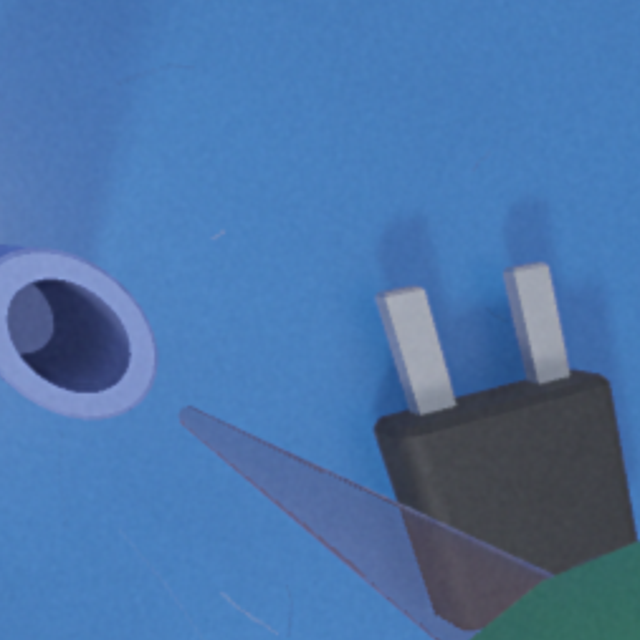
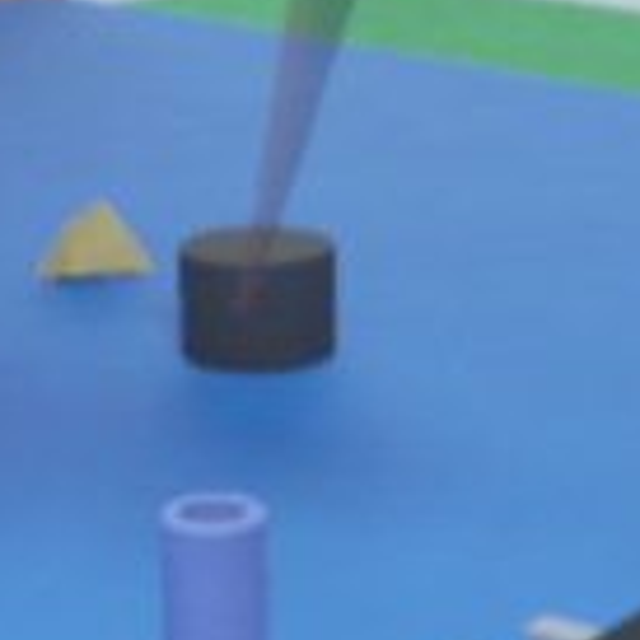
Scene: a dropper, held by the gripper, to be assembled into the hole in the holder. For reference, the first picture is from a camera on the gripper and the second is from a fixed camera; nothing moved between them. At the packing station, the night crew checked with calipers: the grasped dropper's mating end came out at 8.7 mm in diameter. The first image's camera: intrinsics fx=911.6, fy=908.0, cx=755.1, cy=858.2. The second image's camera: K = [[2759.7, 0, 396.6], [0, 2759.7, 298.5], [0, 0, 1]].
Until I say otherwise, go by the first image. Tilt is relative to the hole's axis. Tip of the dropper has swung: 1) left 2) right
1

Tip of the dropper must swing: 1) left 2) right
2

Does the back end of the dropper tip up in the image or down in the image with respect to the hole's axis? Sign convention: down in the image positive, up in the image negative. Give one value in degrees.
11

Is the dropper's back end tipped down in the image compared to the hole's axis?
Yes

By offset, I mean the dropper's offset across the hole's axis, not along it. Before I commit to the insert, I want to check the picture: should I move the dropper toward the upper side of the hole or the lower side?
Move it toward the upper side in the picture.

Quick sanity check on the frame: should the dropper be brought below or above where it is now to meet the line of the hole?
Above
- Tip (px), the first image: (190, 417)
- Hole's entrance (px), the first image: (71, 337)
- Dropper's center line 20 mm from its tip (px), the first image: (330, 508)
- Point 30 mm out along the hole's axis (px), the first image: (142, 367)
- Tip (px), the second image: (241, 311)
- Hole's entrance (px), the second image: (213, 511)
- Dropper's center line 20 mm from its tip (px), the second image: (277, 169)
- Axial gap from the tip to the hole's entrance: 28.3 mm
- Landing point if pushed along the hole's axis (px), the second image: (246, 513)
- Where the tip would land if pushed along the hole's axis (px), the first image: (116, 380)

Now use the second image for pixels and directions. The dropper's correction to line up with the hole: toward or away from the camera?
Away
